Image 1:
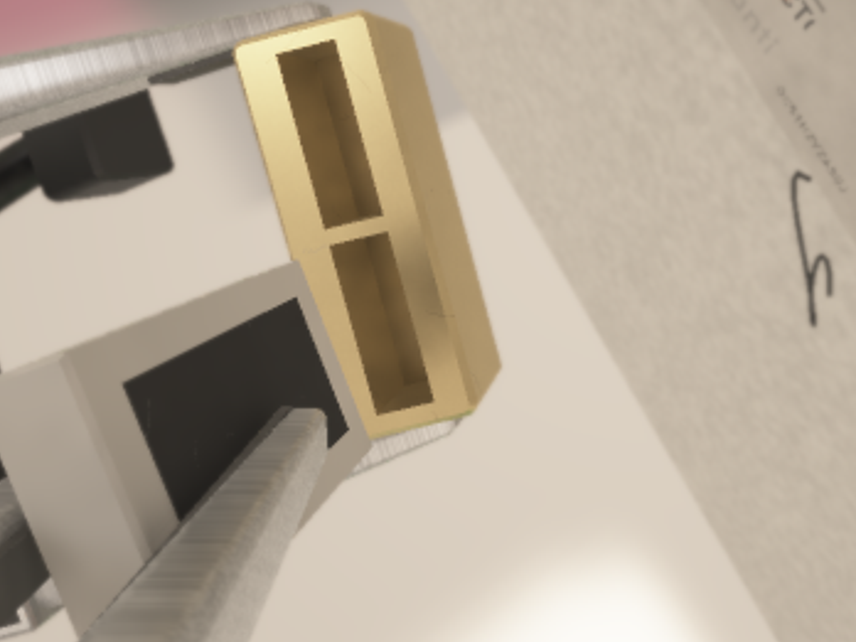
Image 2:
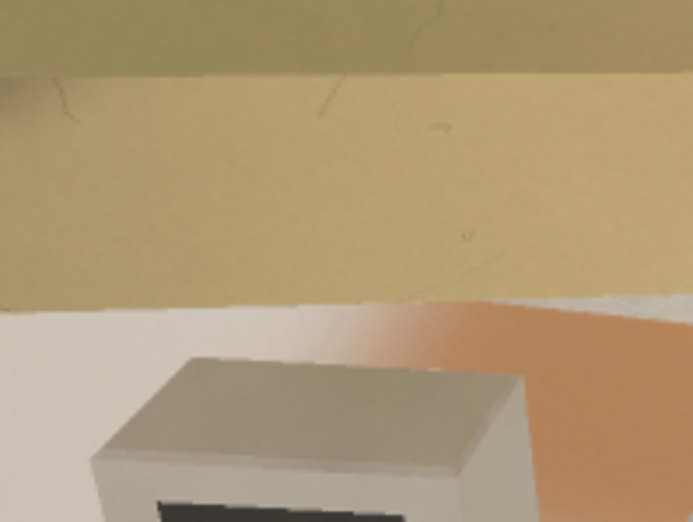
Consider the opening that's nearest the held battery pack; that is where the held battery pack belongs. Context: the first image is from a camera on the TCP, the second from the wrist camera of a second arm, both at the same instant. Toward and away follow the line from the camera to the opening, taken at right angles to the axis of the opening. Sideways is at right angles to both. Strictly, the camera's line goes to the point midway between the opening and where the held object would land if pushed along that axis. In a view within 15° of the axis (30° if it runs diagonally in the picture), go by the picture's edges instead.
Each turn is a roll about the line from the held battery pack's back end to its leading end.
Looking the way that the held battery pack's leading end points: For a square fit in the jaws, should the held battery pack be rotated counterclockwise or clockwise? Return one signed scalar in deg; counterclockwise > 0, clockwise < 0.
-21
